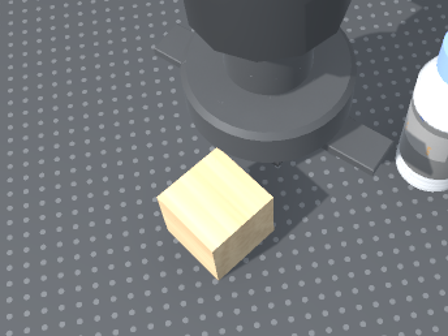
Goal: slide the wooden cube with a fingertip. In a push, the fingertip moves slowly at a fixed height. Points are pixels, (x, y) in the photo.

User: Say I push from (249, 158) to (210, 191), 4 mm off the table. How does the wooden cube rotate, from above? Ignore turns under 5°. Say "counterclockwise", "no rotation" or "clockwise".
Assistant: counterclockwise
